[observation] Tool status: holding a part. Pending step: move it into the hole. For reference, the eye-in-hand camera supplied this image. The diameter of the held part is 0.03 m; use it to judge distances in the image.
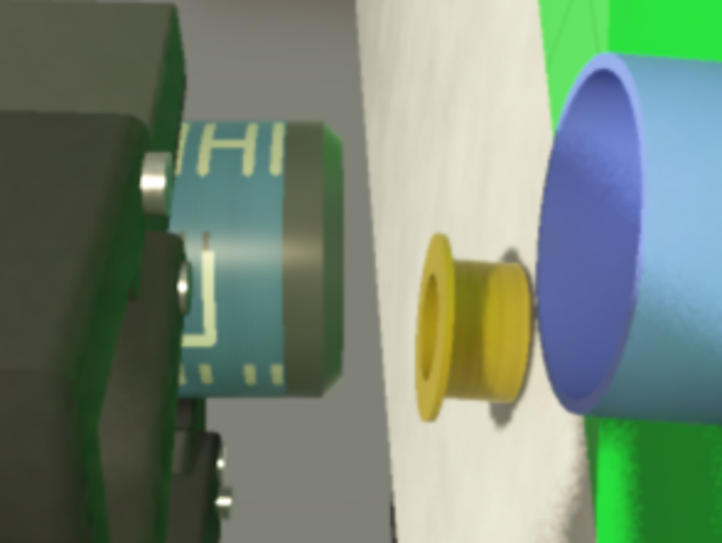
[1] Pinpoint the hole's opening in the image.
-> (582, 234)
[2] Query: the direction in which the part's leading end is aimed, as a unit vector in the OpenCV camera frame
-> [1.00, 0.00, -0.03]
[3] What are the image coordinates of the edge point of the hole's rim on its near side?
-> (640, 234)
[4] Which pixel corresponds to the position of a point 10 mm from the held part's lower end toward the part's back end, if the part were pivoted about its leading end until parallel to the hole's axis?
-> (250, 252)
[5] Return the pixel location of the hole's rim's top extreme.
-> (595, 70)
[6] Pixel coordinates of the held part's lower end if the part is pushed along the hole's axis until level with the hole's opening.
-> (574, 276)
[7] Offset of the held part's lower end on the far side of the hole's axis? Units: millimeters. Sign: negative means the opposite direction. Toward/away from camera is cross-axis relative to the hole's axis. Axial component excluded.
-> 2
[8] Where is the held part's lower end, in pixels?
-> (342, 259)
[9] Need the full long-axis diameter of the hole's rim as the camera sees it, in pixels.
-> 332 px
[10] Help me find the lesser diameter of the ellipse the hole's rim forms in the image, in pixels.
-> 98 px
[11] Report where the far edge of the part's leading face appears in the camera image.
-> (340, 256)
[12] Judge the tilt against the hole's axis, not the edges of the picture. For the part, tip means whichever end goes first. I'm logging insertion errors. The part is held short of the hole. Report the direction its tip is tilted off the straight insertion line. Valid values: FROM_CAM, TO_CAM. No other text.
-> TO_CAM
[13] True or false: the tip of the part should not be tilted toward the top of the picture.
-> True
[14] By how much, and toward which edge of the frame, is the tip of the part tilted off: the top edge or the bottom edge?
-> 4° toward the top edge
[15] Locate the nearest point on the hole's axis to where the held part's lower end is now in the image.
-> (346, 216)
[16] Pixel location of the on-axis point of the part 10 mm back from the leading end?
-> (250, 259)
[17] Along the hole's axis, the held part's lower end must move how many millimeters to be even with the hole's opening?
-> 26 mm
